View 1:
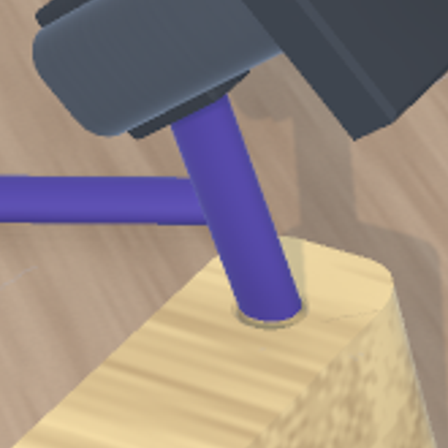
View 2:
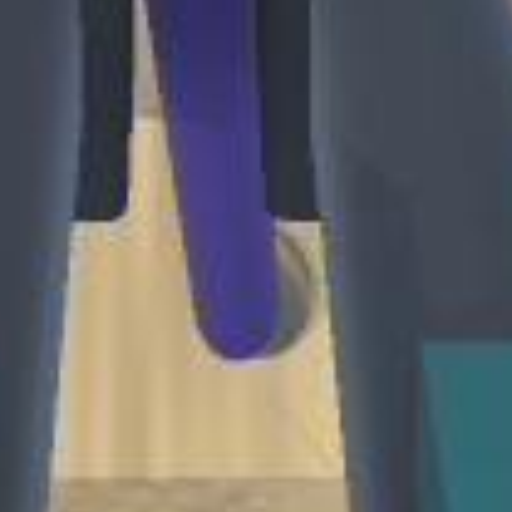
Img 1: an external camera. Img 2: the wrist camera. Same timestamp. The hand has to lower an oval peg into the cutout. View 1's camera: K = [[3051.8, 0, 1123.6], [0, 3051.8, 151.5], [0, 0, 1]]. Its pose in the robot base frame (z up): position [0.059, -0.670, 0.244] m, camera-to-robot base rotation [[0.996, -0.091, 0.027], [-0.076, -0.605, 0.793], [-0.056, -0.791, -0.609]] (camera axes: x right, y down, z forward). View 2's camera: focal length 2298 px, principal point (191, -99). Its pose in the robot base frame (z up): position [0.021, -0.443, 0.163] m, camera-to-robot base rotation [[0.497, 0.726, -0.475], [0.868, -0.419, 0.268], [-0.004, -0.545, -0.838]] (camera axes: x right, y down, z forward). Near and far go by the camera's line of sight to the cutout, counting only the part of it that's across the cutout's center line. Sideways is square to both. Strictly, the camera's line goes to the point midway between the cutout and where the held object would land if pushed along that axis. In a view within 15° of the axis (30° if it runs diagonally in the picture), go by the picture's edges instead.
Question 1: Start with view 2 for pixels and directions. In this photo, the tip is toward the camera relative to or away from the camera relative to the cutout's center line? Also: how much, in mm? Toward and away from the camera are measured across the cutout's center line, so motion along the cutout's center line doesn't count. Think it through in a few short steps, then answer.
View 2: tip at (237, 302), cutout at (263, 286)
View 1: tip at (270, 306), cutout at (270, 307)
Let g be the gap along the axis, d the offset away from view 2's camera, and s the offset to the right in view 2
s ≈ -1.5 mm
In view 2 it looks -1.0 mm out along the axis: 0.4 g + 0.92 d + 0.01 s = -1.0
In view 1 it looks 0.1 mm out along the axis: 0.79 g + 0.47 d + 0.38 s = 0.1
Solving: g = 2.0 mm, d = -1.9 mm
Answer: Toward, 1.9 mm

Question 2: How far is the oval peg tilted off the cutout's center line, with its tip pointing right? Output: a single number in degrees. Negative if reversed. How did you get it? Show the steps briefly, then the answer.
Tip at (237, 302)
30 mm back along its center line: (207, 48)
If it were straight, that would be at (244, 50)
The difference has a component of 37.7 px left
At about 21.05 px/mm, that's 37.7 / 21.05 = 1.8 mm
Its tail end leans asin(1.8 / 30) = 3° that way, so its tip points right
Answer: +3

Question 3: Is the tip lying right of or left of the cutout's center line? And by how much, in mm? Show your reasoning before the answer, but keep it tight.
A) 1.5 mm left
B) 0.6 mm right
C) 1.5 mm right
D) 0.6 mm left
Tip at (237, 302), cutout at (263, 286)
Gap along the axis ≈ 2.0 mm
Pushed straight in, it lands at (236, 316)
Its miss has a component of 25.4 px left
Scale that way ≈ 16.85 px/mm
Offset = 25.4 / 16.85 = 1.5 mm
Answer: A

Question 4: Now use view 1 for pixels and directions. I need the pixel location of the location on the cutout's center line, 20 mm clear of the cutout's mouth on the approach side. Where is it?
(227, 161)

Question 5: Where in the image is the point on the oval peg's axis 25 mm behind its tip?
(205, 129)

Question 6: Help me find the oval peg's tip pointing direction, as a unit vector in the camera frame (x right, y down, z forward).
[0.08, 0.76, 0.65]

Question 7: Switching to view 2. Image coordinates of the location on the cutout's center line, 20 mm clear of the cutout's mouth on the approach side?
(271, 131)

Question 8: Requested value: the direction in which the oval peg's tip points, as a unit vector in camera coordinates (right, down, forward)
[0.06, 0.55, 0.83]

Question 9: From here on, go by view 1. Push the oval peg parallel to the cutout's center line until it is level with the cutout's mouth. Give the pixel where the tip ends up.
(275, 321)

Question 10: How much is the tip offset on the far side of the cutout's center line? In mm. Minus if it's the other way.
-2.5

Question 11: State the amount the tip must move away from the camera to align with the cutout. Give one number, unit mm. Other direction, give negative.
+2.5
